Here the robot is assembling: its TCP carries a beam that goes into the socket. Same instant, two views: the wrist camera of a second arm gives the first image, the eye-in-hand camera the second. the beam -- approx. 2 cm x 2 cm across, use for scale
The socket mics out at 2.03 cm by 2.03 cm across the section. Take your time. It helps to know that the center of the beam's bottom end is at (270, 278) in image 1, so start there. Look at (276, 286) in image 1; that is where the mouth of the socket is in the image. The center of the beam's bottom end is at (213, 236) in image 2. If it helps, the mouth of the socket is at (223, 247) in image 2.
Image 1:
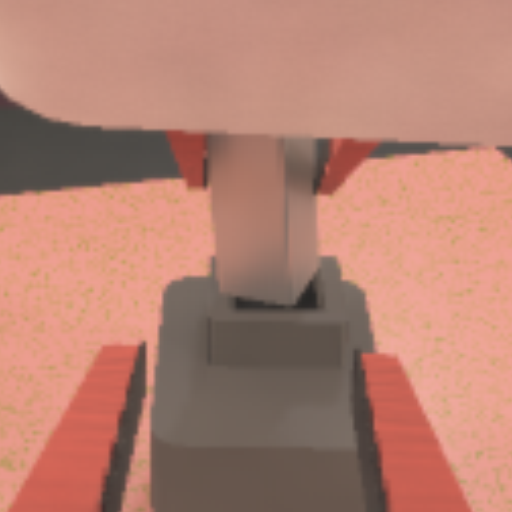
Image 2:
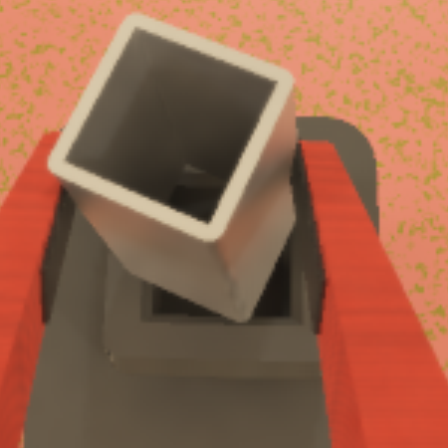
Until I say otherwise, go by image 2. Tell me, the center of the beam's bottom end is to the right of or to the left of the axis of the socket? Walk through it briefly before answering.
Tip at (213, 236), socket at (223, 247)
Gap along the axis ≈ 1.7 mm
Pushed straight in, it lands at (213, 240)
Its miss has a component of 10.8 px left
Scale that way ≈ 6.8 px/mm
Offset = 10.8 / 6.8 = 1.6 mm
=> left
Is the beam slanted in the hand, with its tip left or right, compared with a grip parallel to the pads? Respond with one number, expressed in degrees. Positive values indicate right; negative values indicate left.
8
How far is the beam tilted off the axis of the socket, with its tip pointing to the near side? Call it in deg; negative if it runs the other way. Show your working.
Tip at (213, 236)
30 mm back along its center line: (188, 170)
If it were straight, that would be at (214, 154)
The difference has a component of 16.0 px to the near side
At about 7.81 px/mm, that's 16.0 / 7.81 = 2.0 mm
Its top leans asin(2.0 / 30) = 4° that way, so its tip points to the far side
=> -4
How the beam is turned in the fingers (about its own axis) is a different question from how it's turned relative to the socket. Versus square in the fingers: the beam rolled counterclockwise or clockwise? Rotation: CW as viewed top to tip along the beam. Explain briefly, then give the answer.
Across its tip, its midline runs from (152, 209) to (275, 263)
Square in the fingers, that would run from (145, 235) to (281, 236)
So it's rolled about 24° clockwise
=> clockwise
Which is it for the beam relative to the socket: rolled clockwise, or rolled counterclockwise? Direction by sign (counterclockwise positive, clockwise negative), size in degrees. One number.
-24
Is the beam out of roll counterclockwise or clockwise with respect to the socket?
clockwise
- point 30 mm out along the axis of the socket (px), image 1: (281, 176)
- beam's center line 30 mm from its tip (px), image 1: (262, 171)
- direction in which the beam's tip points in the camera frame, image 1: [0.08, 0.81, 0.57]
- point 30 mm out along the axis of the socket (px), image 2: (227, 169)
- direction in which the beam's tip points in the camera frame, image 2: [0.13, 0.38, 0.92]
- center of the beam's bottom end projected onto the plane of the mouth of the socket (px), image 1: (269, 284)
